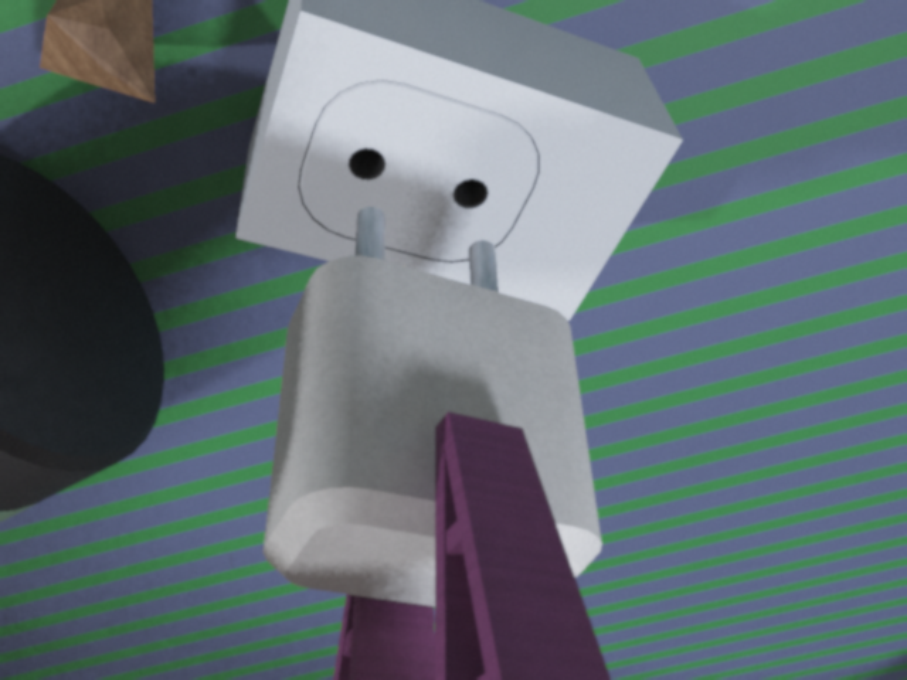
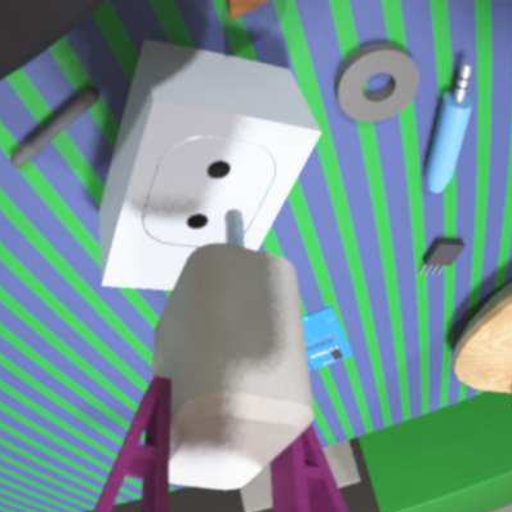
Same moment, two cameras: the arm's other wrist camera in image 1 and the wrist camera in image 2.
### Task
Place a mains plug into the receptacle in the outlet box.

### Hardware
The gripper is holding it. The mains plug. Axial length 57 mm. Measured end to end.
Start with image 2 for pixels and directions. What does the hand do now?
Swing the mains plug's tail end 8.5 deg right and 4.3 deg to the far side, pivoting on its leading end. Move the mains plug 0.5 mm left. Then push it straight in.
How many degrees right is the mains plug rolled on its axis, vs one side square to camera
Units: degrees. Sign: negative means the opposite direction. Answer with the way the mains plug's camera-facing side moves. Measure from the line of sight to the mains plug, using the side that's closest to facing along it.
20.9
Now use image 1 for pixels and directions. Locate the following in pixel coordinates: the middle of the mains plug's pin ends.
(427, 231)
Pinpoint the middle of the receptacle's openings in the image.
(419, 179)
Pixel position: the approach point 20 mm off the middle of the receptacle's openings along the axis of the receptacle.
(428, 249)
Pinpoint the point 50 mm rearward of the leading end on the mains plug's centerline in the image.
(433, 519)
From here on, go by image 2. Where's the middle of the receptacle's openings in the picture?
(207, 196)
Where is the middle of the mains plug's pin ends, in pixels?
(219, 240)
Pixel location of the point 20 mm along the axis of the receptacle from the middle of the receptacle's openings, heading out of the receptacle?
(220, 252)
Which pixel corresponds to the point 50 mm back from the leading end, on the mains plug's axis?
(223, 424)
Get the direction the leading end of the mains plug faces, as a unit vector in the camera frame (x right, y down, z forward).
[-0.03, -0.79, 0.62]
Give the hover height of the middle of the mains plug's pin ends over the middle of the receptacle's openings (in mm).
15.9 mm
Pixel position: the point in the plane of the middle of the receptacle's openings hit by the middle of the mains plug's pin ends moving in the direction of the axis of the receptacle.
(209, 197)
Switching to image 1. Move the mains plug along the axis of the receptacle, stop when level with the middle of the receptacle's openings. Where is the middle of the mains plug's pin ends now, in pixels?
(421, 176)
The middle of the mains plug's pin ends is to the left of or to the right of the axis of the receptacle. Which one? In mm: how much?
Right, 0.3 mm
